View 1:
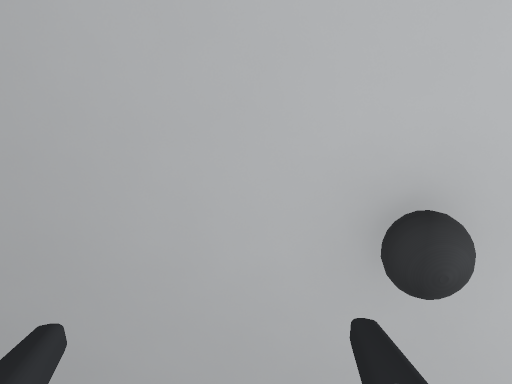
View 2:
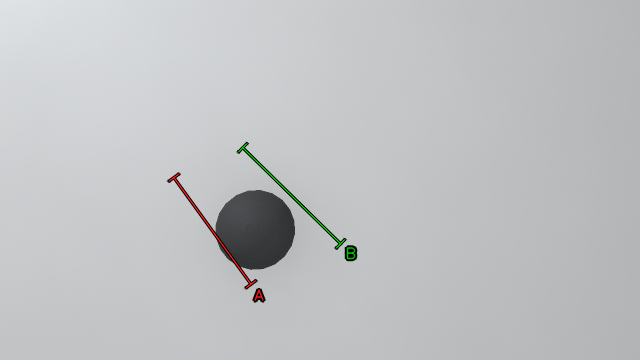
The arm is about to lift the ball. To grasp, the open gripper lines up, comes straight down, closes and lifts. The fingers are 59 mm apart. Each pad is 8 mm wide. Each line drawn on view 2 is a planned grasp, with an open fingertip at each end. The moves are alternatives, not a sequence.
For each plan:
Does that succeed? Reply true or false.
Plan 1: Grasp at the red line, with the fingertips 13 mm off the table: false
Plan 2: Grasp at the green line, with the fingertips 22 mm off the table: false
